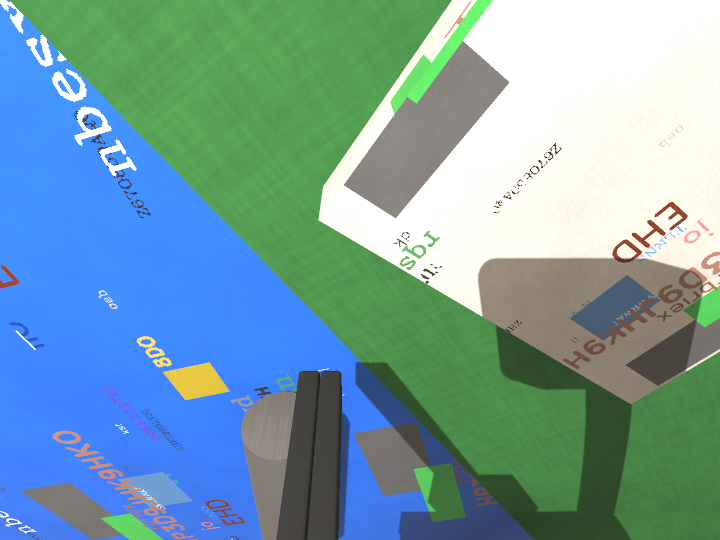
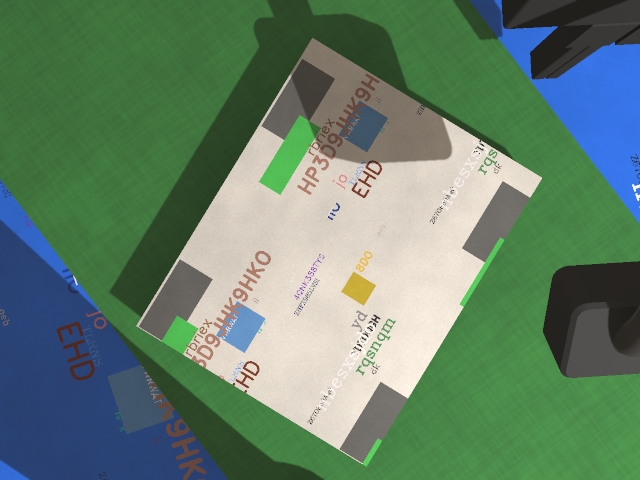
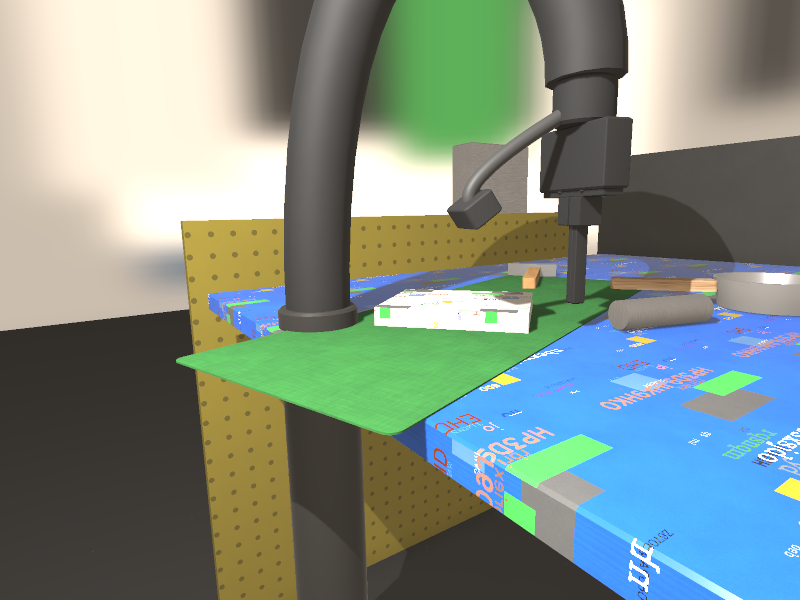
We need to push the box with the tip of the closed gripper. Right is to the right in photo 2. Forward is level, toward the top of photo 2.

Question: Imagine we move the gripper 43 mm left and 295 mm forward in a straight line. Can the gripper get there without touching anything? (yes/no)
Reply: no
